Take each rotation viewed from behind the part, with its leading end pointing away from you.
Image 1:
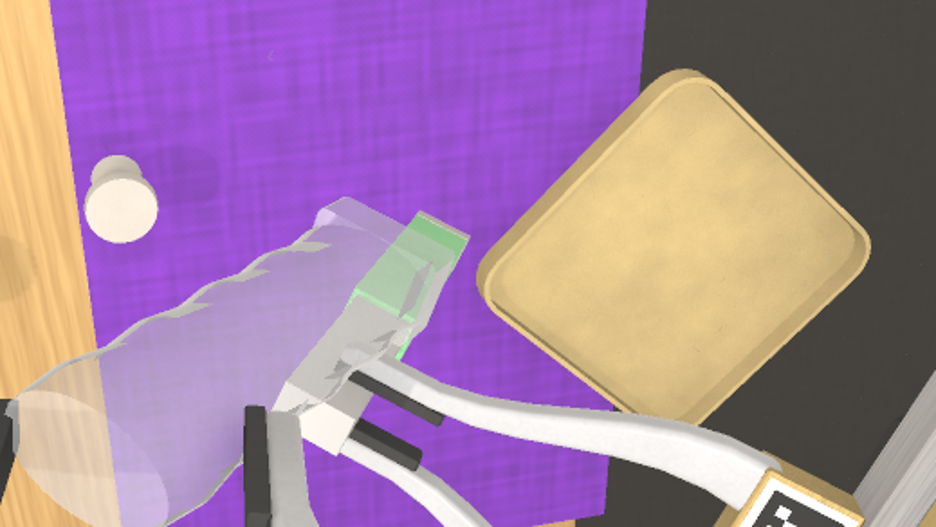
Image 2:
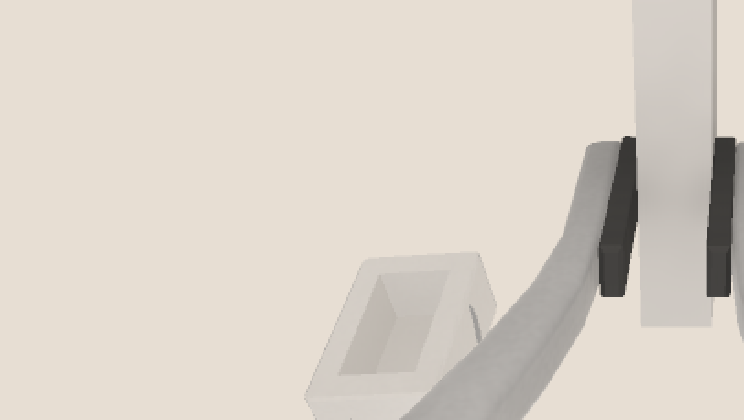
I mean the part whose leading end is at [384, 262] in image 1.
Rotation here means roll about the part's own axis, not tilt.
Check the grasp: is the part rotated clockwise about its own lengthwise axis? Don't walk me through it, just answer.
Yes
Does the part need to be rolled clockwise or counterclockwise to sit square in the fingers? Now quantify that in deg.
17° counterclockwise
